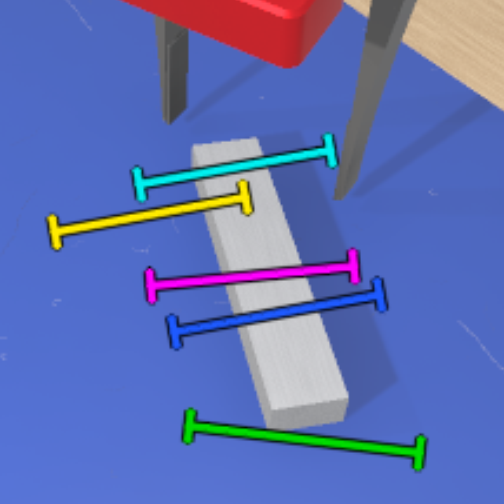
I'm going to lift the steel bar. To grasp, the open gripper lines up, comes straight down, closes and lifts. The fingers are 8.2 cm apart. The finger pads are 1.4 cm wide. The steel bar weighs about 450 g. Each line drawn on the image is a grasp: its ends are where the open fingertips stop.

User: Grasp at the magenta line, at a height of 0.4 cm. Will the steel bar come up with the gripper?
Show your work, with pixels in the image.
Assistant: Open fingertips: (150, 285) and (353, 266)
Way in: clear.
The fingers overlap it by 1.1 cm from their tips.
Width at the pads: 2.8 cm
Once gripped, the pads press on it head-on.
Weight: about 450 g
Center of mass: (262, 272), 0.2 cm horizontally from the middle of where it's gripped
The pads can hold that.
Answer: Yes
